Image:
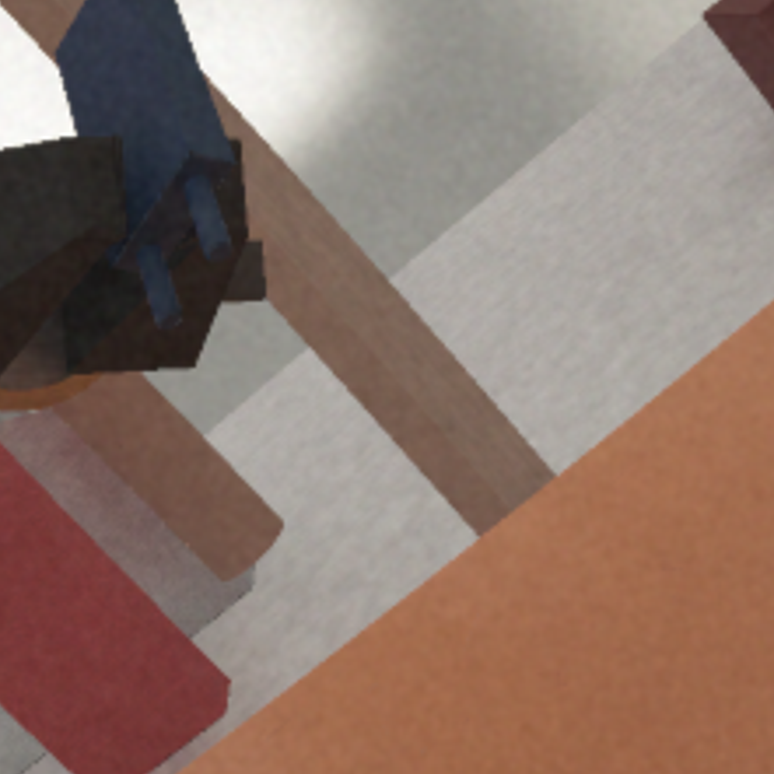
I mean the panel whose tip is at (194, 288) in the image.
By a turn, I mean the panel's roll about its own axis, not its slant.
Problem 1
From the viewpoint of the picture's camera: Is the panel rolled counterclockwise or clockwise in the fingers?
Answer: clockwise
